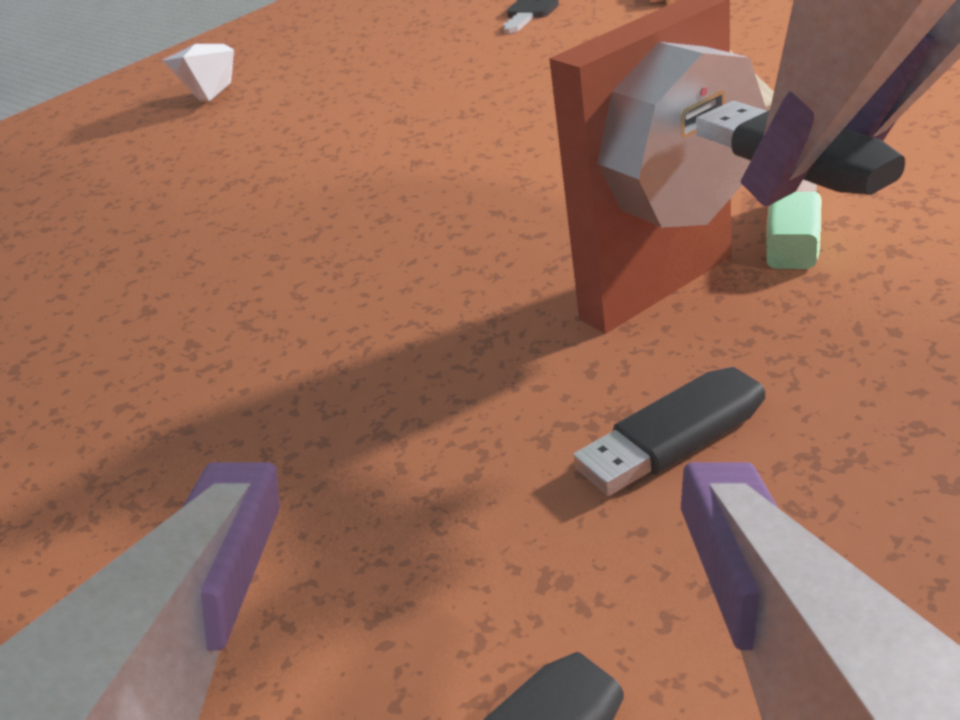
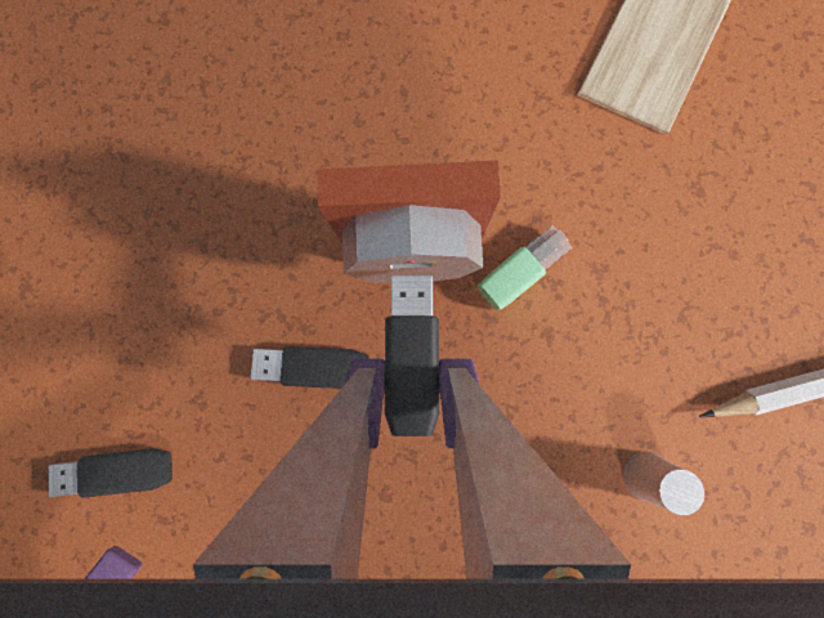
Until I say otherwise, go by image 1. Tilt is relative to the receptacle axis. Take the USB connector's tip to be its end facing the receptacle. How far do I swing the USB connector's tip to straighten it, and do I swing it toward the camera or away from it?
2°, toward the camera
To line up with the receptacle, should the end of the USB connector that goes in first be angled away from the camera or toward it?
toward
